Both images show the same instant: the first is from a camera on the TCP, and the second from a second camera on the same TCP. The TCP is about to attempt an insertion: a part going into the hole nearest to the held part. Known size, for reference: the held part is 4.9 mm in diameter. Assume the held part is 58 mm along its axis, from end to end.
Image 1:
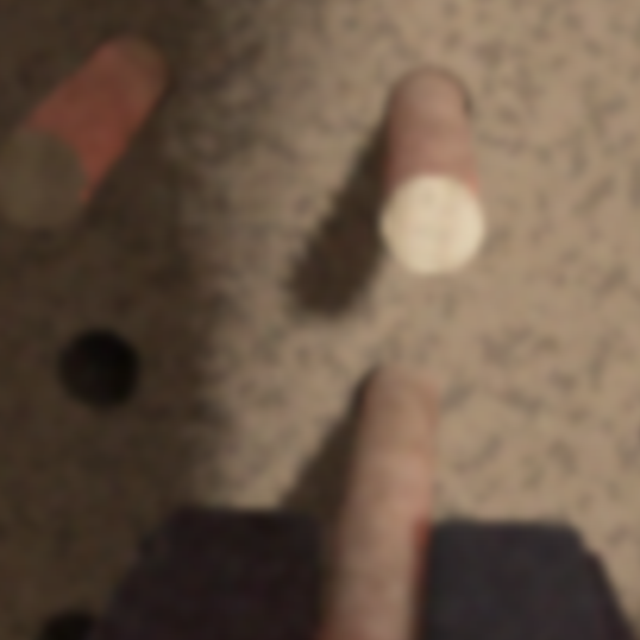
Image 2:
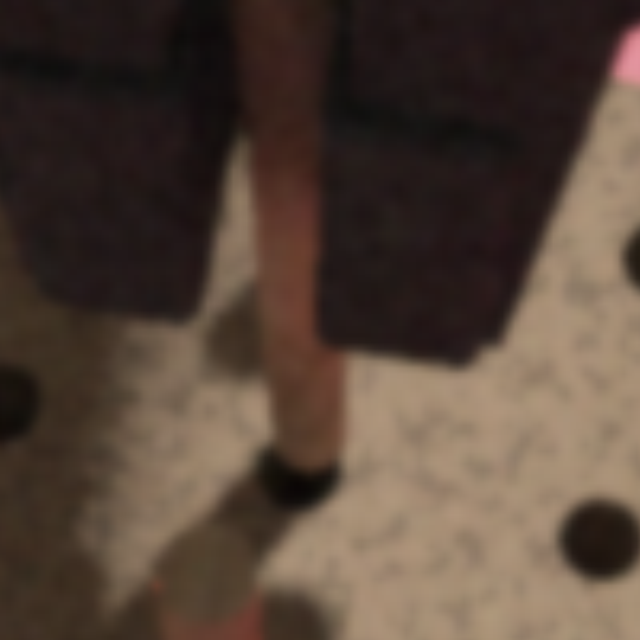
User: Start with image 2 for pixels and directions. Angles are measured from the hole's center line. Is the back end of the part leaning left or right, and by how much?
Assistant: Left, 2°
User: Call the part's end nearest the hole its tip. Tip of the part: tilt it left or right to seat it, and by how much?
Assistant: Left by 2°
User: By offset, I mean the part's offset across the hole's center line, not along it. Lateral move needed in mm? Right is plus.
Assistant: -1 mm
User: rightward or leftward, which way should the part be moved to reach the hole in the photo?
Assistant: leftward
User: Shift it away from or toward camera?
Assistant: Toward
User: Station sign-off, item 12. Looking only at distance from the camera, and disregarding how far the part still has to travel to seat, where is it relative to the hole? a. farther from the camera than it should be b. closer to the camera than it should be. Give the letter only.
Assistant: a
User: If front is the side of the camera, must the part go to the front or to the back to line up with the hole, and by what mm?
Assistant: To the front, 1 mm.
